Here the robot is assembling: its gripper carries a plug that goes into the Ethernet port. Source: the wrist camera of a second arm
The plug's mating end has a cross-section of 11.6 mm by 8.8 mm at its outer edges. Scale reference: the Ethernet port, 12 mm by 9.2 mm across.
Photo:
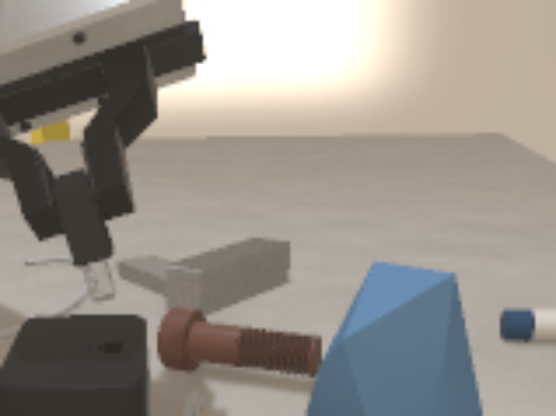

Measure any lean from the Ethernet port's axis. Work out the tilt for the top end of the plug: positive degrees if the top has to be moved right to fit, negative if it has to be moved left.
+15°
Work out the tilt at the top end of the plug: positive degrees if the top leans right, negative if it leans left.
-15°
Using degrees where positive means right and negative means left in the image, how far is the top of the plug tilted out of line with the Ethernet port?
-15°
